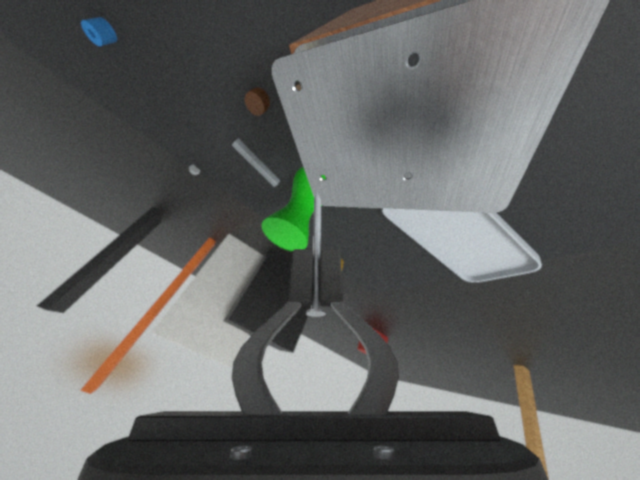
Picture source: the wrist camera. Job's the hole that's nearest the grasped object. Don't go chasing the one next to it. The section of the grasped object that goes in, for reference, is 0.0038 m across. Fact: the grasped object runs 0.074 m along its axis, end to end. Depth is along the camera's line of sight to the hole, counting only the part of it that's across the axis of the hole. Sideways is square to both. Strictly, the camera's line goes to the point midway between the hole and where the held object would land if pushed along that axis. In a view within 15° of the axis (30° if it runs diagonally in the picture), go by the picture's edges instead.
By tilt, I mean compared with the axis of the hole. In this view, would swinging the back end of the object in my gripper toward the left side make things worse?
No
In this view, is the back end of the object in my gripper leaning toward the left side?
No
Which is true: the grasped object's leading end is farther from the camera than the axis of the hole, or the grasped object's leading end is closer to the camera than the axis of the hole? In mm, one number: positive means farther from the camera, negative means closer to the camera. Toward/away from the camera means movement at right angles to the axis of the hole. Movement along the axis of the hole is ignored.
0.4
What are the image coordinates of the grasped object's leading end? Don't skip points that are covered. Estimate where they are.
(317, 192)
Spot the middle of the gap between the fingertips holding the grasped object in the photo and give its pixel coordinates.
(316, 253)
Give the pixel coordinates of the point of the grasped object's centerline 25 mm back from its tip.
(316, 224)
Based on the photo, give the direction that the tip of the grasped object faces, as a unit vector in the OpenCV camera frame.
[0.00, -0.83, 0.56]
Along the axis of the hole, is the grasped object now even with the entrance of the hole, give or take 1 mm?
no
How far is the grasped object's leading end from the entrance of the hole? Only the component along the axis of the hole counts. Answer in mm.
13.8 mm
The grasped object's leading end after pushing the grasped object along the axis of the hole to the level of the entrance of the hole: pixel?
(324, 179)
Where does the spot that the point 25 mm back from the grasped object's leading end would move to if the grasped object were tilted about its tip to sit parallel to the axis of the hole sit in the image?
(301, 220)
